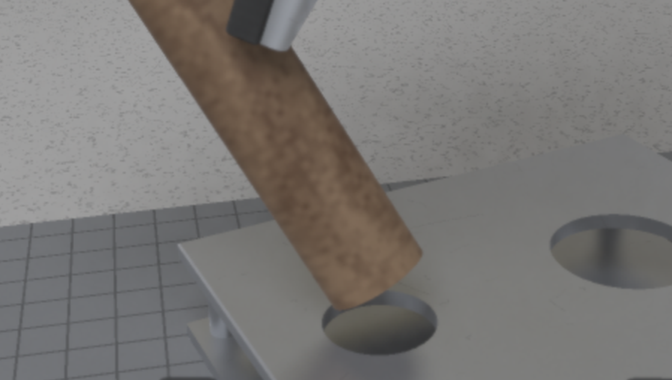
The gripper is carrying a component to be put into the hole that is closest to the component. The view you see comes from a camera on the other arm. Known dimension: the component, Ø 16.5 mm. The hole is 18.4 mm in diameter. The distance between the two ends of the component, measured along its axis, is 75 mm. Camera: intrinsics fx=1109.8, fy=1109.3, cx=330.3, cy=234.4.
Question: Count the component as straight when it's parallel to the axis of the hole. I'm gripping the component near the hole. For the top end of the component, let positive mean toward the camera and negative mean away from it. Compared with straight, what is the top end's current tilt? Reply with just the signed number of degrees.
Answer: -14

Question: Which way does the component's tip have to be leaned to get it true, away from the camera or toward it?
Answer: Away

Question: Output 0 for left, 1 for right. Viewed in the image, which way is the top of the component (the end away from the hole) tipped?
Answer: 0

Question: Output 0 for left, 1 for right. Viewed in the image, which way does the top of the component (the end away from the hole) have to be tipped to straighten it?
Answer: 1

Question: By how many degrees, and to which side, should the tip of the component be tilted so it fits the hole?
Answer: 31° to the left

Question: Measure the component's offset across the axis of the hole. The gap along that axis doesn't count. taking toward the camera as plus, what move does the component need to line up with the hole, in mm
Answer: +1 mm

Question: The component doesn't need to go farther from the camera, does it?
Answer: No, it doesn't.
